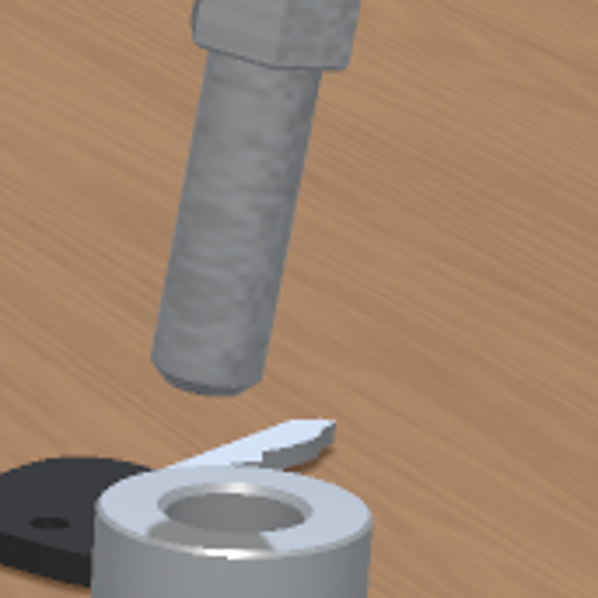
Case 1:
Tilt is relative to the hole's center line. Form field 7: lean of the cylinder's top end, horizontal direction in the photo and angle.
Right, 7°
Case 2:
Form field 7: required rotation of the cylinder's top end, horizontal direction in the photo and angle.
Left, 7°
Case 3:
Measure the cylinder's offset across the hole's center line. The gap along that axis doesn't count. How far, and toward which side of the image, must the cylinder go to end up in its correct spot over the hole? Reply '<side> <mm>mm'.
right 3.3mm
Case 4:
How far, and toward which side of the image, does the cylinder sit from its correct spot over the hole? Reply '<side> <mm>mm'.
left 3.3mm
